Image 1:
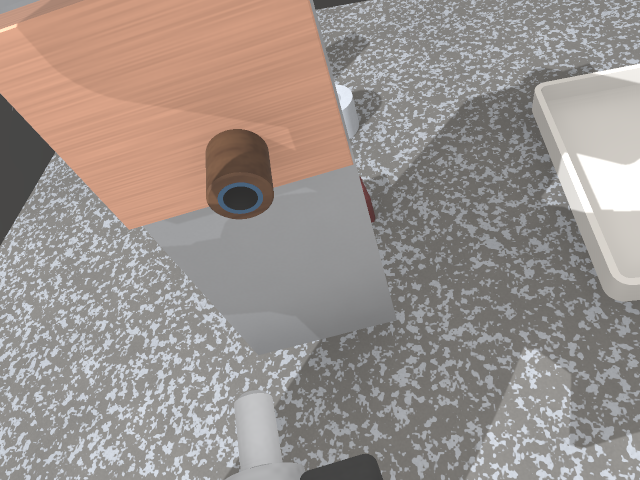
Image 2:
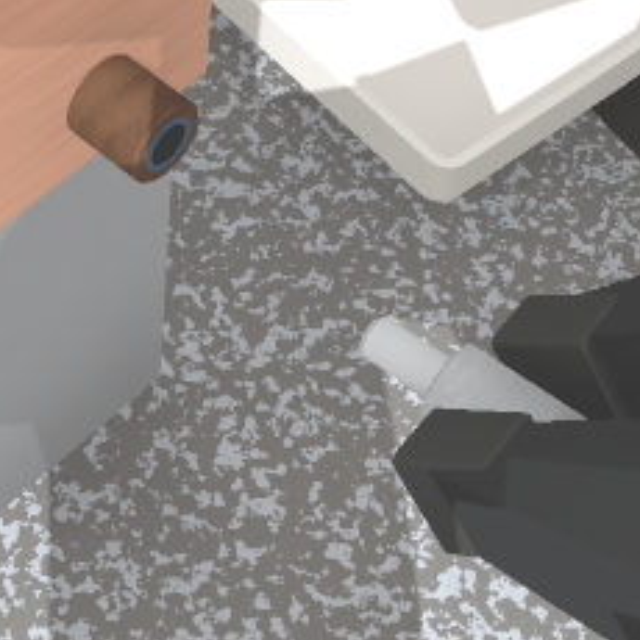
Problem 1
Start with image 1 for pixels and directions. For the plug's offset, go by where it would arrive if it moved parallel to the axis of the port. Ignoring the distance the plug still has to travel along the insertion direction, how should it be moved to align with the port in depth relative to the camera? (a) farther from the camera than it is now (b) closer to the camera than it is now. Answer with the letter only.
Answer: b
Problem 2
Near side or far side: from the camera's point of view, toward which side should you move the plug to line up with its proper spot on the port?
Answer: Near side
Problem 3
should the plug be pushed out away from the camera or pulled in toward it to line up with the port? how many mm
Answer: pulled in toward the camera, 5 mm
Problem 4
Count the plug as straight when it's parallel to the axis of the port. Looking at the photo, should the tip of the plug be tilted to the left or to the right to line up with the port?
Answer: To the right.
